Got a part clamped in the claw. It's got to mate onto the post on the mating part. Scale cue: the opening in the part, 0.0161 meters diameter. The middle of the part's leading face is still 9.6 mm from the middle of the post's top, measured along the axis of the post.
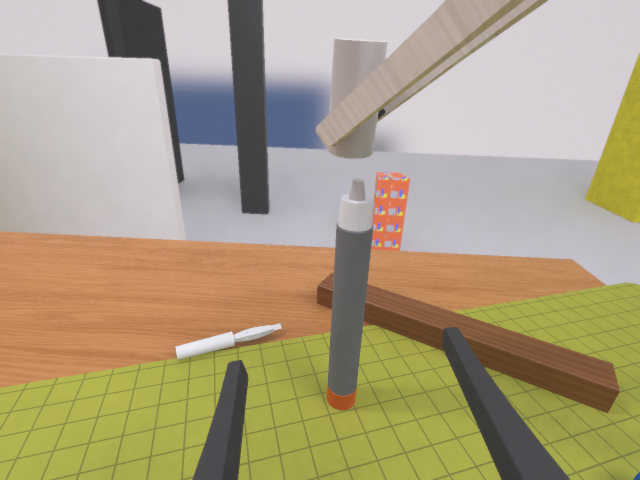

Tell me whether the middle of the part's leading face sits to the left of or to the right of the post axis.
left
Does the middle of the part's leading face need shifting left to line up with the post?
no
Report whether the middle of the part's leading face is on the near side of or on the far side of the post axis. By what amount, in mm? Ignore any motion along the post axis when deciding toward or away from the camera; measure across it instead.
9 mm to the far side
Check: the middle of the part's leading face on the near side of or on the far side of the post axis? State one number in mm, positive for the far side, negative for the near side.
9
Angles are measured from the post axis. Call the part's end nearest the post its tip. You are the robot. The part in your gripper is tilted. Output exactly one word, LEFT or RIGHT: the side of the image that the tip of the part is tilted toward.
LEFT
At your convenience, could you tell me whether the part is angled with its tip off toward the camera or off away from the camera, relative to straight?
Away
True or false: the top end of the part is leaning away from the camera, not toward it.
False
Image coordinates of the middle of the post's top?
(358, 179)
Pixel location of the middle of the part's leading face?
(349, 151)
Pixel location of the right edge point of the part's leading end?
(372, 153)
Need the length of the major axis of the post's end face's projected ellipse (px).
11
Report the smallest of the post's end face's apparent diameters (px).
3
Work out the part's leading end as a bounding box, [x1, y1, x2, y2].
[327, 144, 372, 158]
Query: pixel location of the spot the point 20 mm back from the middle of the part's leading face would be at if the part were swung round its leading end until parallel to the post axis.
(353, 99)
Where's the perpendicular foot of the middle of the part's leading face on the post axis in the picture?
(360, 155)
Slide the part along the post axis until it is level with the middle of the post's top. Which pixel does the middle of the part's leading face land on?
(348, 174)
